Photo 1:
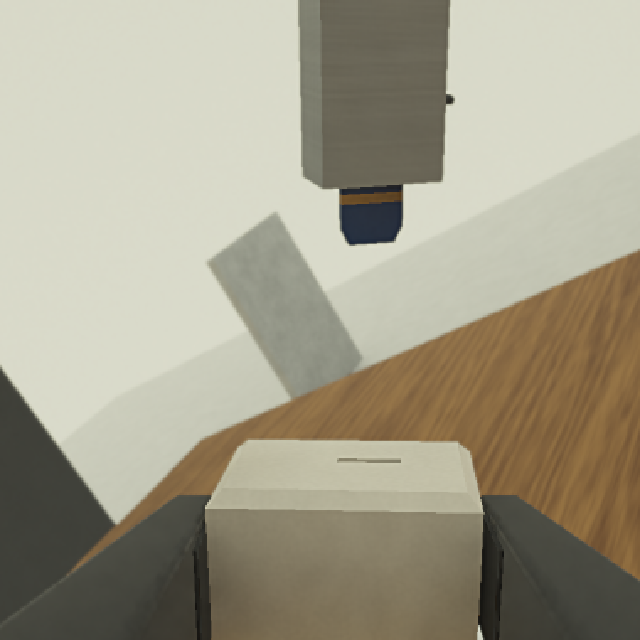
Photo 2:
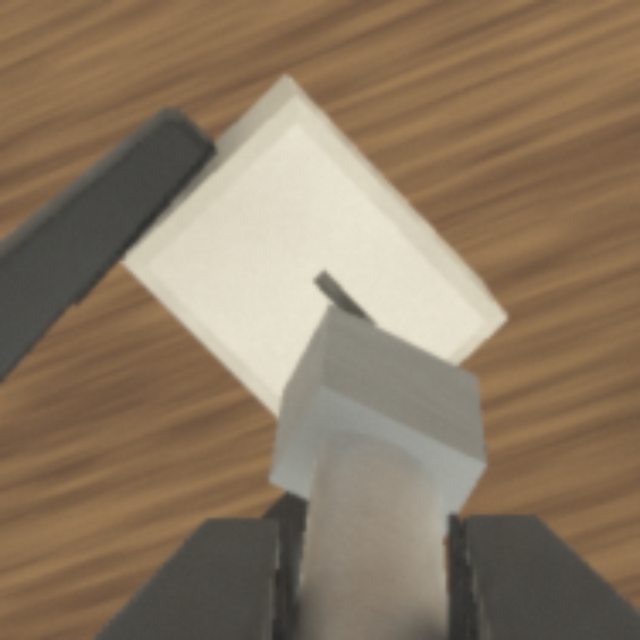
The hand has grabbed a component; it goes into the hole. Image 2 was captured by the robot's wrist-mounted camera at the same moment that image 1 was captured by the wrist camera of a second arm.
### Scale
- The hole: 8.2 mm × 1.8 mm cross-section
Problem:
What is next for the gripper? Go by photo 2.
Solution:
Tilt the component's rear end 6° to the right and 6° toward the top of the picture, pivoting on its tip. Twist it 20° clockwise, as seen from its rear end. Shift the component 1.1 mm to the left and 1.1 mm toward the bottom of the picture. Then guide it straight in.
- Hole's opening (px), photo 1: (369,460)
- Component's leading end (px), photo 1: (370,243)
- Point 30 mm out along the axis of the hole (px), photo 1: (371,220)
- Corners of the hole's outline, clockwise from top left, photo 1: (337,458), (400,459), (400,463), (336,462)
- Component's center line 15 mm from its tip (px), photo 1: (371,111)
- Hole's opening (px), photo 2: (345,303)
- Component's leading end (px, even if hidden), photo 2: (380,355)
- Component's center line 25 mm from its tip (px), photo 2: (377,459)
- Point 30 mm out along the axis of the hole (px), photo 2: (370,374)
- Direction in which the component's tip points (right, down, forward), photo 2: [0.02, -0.40, 0.91]
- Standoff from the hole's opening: 27.3 mm
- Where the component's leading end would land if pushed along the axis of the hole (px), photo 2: (355,292)
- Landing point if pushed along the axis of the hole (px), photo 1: (369,457)
